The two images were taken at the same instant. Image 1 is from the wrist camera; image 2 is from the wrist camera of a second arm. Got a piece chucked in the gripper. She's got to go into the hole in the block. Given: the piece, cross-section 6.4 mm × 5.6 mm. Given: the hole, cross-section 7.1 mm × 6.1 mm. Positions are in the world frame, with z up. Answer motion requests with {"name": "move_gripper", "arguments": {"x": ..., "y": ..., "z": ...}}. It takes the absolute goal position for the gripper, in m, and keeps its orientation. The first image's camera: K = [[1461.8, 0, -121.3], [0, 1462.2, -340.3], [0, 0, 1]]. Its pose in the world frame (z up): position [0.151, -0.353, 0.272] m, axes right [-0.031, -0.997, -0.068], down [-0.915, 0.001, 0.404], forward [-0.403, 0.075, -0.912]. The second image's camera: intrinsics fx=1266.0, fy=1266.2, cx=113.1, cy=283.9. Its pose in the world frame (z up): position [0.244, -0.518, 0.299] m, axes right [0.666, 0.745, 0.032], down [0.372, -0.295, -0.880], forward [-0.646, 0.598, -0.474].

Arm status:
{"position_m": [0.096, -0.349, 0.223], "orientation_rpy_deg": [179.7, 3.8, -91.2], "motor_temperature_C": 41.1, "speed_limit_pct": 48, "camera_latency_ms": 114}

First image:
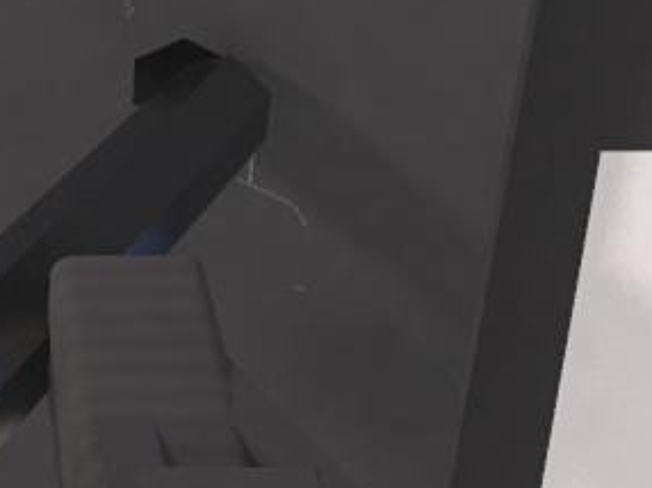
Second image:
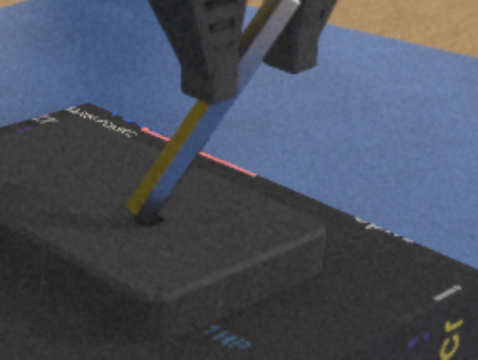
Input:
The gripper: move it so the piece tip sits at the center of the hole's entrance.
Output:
{"name": "move_gripper", "arguments": {"x": 0.096, "y": -0.346, "z": 0.221}}
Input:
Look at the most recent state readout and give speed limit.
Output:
48%
